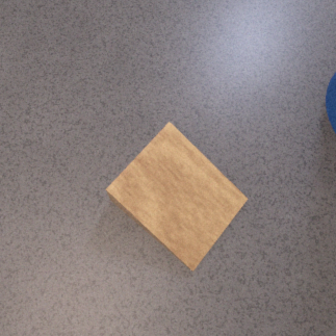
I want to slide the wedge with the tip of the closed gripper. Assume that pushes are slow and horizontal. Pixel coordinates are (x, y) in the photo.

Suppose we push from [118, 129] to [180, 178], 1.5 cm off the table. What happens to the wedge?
It slides, and turns clockwise by about 20° (seen from above).
